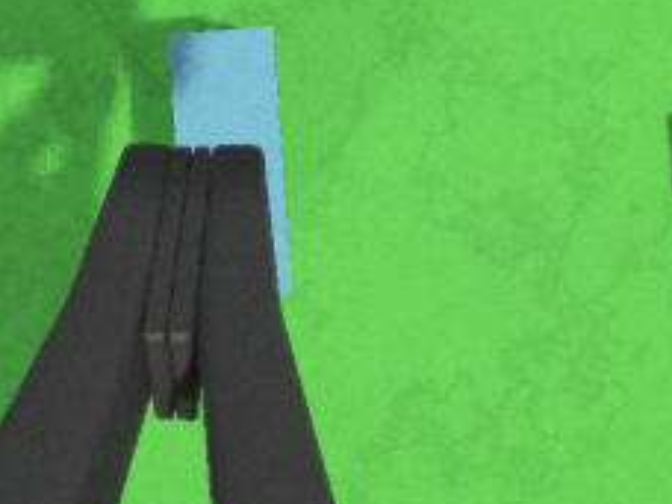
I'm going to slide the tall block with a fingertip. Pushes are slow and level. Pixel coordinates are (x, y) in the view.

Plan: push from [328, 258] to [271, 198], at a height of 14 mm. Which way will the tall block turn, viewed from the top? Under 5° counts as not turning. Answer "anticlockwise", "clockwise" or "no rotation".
clockwise
